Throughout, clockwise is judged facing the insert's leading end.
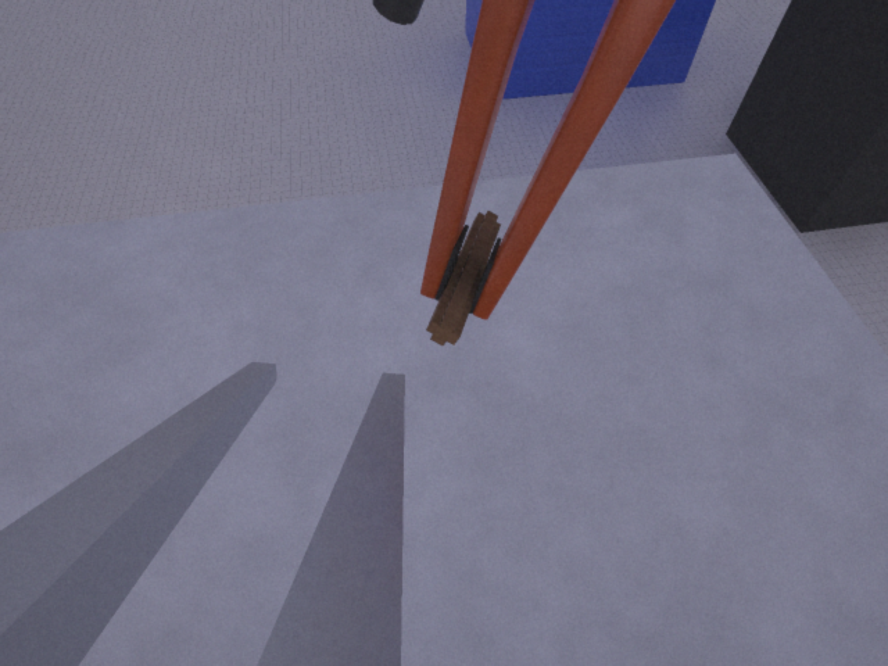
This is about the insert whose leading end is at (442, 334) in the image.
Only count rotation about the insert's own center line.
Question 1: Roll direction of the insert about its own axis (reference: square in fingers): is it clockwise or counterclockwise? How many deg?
clockwise, 9.5 deg
